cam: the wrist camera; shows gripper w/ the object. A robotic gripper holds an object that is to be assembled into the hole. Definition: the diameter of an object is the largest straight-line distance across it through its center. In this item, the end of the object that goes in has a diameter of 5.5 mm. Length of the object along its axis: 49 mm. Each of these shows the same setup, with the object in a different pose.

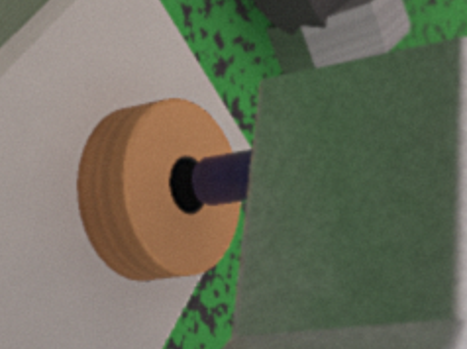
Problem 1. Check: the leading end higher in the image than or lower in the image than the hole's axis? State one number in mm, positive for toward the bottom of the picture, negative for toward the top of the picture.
0
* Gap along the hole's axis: 3 mm

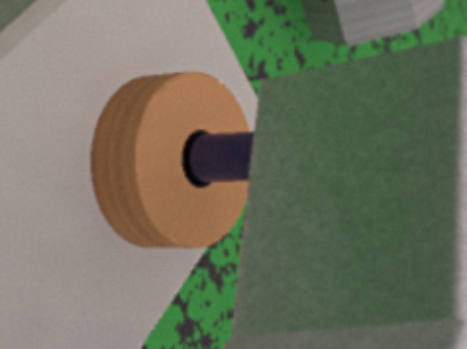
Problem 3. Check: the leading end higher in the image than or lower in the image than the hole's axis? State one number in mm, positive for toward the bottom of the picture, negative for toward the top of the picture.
0
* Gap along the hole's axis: 1 mm

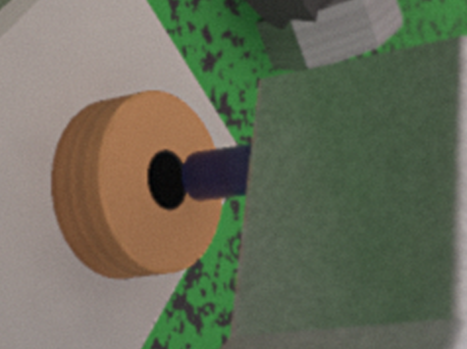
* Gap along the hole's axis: 2 mm

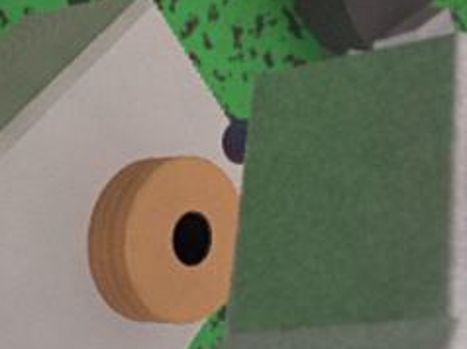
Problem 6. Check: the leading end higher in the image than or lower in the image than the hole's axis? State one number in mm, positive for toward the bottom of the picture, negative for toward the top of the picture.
-11
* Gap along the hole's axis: 7 mm

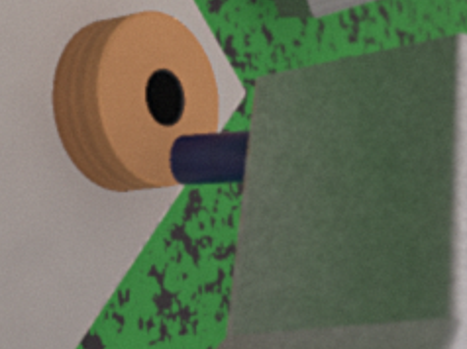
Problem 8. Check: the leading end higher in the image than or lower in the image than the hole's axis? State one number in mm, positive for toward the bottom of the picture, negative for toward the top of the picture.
7
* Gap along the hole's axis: 4 mm

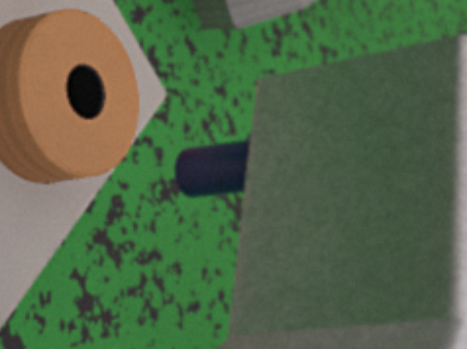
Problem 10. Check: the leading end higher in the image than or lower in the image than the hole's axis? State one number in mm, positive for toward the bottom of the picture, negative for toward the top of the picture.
11
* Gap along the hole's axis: 15 mm

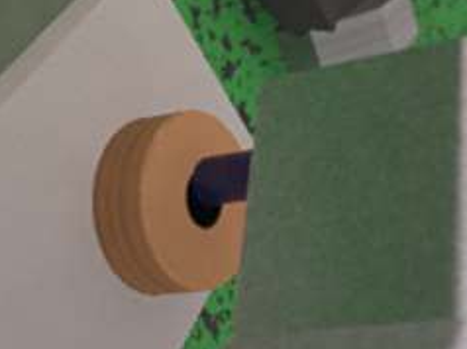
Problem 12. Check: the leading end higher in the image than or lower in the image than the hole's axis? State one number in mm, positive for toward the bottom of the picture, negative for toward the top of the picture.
-2
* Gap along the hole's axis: 0 mm

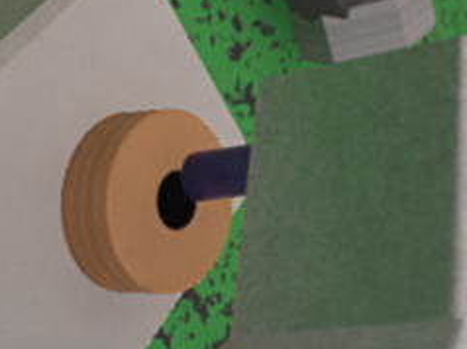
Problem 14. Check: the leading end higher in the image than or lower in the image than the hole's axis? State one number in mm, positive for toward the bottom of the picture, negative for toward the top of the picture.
-2
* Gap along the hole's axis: 2 mm
